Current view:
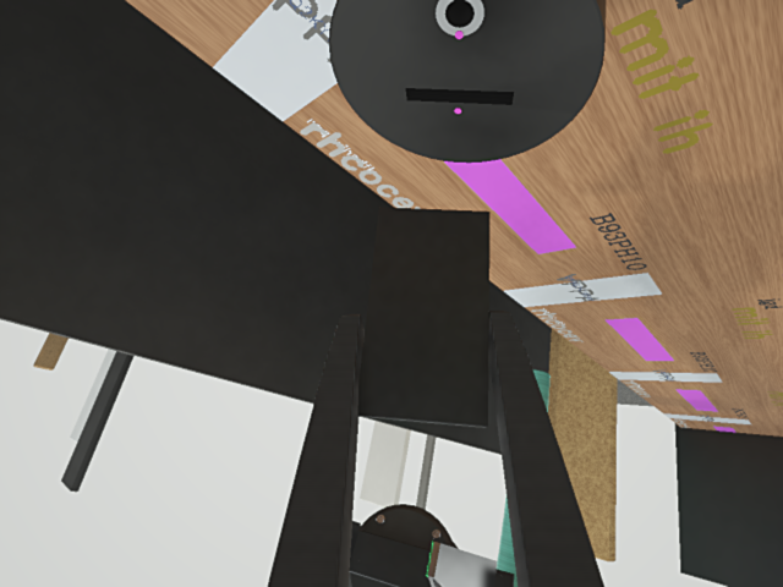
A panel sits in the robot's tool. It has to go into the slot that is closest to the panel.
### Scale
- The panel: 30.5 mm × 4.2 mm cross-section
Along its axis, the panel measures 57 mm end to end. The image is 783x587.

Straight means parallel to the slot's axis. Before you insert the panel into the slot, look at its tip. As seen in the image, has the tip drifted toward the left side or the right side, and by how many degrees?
The left side, 6 degrees
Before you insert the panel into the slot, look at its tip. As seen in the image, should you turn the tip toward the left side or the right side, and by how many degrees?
The right side, 6 degrees
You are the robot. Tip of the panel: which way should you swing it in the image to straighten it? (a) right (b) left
a
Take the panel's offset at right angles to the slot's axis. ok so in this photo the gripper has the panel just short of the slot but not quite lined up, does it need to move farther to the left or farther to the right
farther to the right
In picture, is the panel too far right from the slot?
No
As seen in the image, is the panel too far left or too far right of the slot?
Too far left
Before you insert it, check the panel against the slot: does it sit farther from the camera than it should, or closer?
Farther
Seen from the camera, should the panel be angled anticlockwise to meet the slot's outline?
Yes
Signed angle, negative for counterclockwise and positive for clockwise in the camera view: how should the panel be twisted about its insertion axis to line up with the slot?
-4°
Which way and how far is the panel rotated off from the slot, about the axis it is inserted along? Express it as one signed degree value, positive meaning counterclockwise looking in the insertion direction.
-4°
